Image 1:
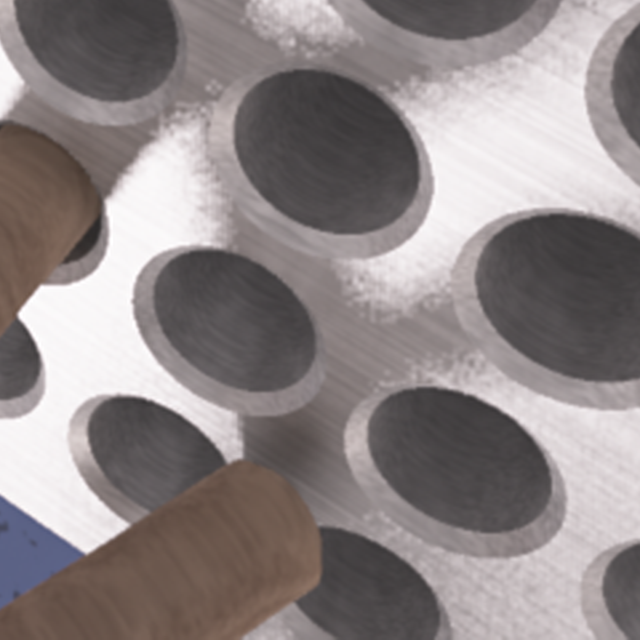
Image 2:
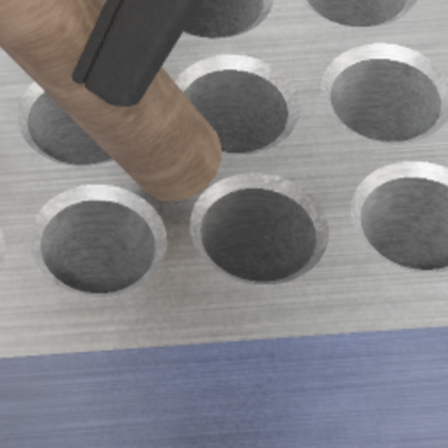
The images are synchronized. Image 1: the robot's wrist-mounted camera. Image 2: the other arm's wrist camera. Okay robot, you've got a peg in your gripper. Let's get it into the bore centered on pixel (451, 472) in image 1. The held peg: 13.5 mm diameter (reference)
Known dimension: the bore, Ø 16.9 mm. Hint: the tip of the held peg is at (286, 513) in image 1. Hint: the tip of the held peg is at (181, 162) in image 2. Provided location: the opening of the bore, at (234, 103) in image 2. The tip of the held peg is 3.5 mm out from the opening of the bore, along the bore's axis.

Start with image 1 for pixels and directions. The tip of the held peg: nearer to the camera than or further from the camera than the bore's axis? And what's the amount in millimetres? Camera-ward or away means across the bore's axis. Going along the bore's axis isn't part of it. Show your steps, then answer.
Image 1: tip at (286, 513), bore at (451, 472)
Image 2: tip at (181, 162), bore at (234, 103)
Let g be the gap along the axis, d the offset away from image 1's camera, and s the offset to the right in image 1
s ≈ -11.7 mm
In image 1 it looks 10.4 mm out along the axis: 0.72 g + 0.69 d + 0.04 s = 10.4
In image 2 it looks -9.5 mm out along the axis: 0.65 g - 0.71 d + 0.28 s = -9.5
Solving: g = 3.6 mm, d = 12.0 mm
Answer: 12.0 mm further
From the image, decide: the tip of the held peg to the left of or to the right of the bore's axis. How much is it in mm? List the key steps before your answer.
Tip at (286, 513), bore at (451, 472)
Gap along the axis ≈ 3.5 mm
Pushed straight in, it lands at (299, 488)
Its miss has a component of 132.1 px to the left
Scale that way ≈ 11.25 px/mm
Offset = 132.1 / 11.25 = 11.7 mm
Answer: 11.7 mm left
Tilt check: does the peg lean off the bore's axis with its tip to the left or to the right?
Right
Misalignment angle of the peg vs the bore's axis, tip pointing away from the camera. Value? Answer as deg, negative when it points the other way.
-11
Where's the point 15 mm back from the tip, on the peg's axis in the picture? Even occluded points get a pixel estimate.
(166, 593)
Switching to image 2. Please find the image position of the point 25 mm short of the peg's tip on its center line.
(122, 98)
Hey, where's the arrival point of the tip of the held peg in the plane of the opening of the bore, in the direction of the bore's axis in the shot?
(179, 177)
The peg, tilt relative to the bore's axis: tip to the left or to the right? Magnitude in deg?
20° right
